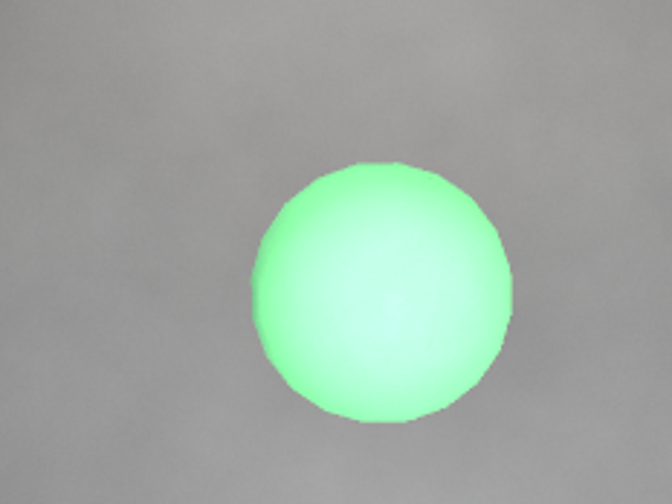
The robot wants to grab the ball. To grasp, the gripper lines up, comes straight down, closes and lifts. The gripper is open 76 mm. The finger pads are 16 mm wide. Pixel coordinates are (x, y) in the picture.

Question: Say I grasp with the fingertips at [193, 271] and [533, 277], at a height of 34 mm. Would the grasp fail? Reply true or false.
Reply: false
